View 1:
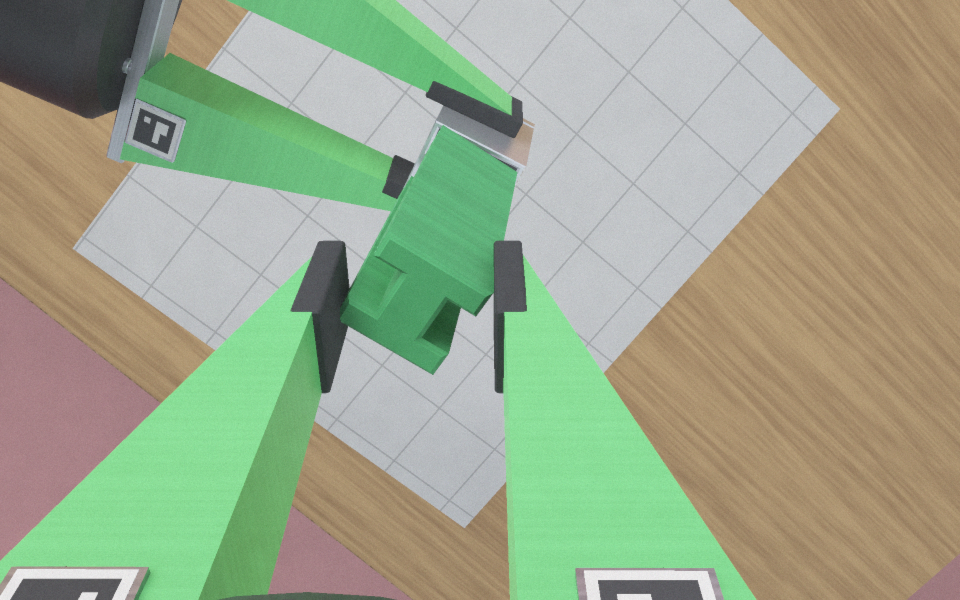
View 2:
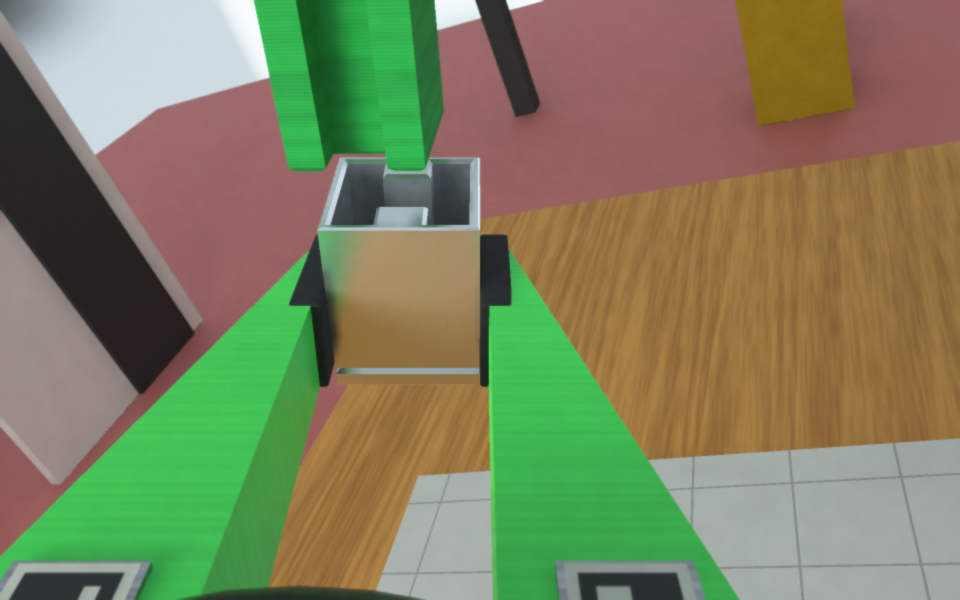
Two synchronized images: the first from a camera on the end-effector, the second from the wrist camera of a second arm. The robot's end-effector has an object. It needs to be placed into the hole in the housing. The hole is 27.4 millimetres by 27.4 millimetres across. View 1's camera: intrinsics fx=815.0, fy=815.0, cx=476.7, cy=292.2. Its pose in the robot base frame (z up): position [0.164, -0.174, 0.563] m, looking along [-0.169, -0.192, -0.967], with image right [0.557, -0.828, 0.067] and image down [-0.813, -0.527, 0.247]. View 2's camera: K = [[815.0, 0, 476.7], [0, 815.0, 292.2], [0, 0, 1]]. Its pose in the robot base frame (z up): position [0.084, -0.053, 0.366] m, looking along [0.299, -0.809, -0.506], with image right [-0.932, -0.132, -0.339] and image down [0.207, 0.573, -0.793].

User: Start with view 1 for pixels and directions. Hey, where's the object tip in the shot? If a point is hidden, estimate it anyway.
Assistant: (458, 181)

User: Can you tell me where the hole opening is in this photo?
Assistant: (459, 185)

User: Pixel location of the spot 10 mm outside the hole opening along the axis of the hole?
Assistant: (455, 198)

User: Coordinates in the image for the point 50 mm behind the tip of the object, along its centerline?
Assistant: (432, 251)

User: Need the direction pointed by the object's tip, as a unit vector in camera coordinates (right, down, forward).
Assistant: [0.11, -0.47, 0.88]

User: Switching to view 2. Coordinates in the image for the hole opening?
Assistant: (404, 189)

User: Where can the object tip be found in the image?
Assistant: (371, 143)

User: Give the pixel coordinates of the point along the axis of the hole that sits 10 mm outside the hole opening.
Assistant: (401, 145)

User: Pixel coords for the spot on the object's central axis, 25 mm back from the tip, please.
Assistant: (353, 17)

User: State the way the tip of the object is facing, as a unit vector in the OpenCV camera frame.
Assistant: [0.05, 0.81, 0.58]

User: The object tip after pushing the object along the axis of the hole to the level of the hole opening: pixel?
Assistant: (375, 193)

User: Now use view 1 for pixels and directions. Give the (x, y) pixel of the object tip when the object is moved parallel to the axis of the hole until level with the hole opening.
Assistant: (463, 168)

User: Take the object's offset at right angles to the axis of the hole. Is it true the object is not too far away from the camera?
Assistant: Yes

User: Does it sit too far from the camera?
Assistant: No.

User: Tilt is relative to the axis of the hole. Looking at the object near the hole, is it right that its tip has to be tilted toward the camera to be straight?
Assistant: Yes

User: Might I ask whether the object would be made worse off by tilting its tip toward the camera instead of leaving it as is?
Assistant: No

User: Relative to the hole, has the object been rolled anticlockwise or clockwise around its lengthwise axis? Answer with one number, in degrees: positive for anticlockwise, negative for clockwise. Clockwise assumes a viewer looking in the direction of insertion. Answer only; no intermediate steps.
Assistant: -6

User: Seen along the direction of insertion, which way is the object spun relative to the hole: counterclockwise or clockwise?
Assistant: It's spun clockwise.

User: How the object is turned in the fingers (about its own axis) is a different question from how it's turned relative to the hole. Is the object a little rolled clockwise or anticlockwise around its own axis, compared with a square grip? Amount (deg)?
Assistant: clockwise, 32 deg

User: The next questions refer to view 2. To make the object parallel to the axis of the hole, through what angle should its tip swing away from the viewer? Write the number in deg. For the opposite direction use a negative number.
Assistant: 0
